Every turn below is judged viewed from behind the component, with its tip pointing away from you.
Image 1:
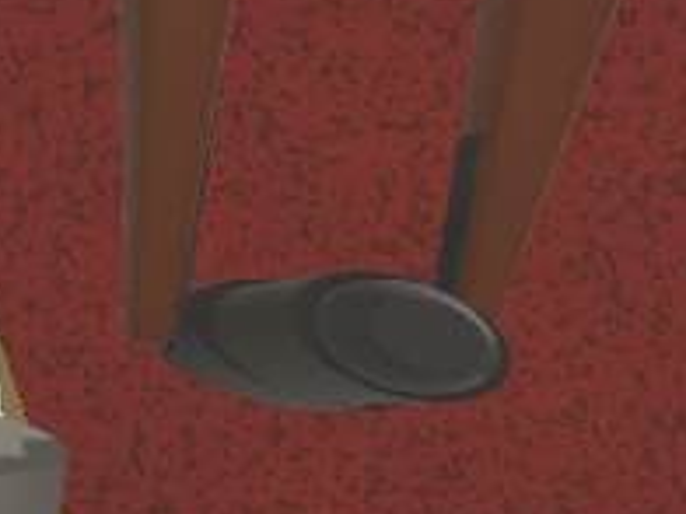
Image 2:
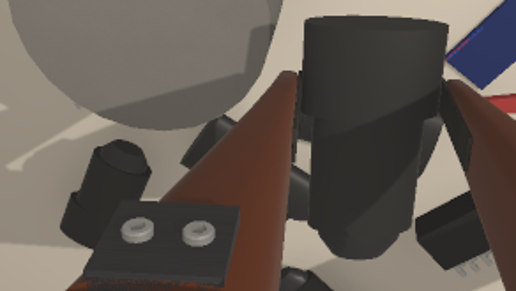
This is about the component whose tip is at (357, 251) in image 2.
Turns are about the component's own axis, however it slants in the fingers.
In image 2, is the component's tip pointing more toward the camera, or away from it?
Away

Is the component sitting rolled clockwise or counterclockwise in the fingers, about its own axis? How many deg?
5 deg counterclockwise
